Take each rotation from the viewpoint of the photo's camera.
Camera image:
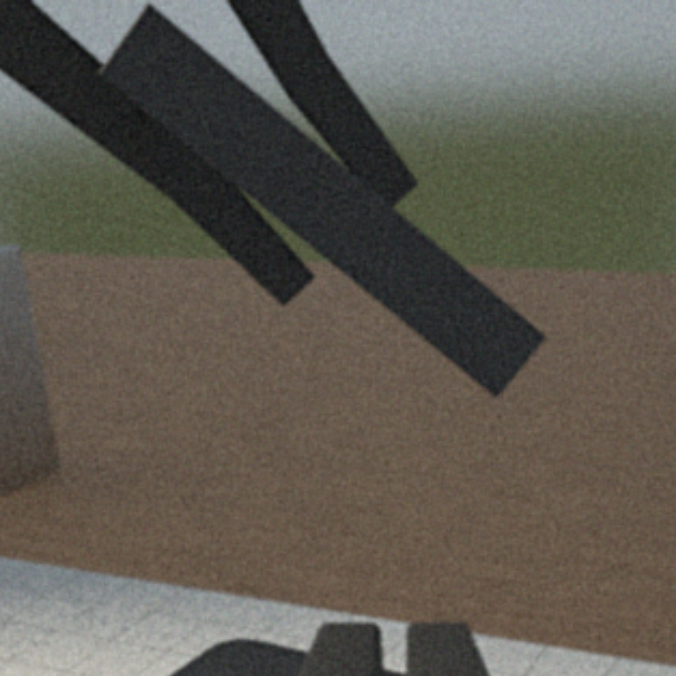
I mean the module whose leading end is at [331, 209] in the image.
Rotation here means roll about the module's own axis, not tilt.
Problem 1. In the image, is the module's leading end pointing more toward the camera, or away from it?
Toward

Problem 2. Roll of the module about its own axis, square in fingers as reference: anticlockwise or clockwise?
Anticlockwise

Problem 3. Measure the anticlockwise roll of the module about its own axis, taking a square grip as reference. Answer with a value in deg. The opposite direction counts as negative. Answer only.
+10.0
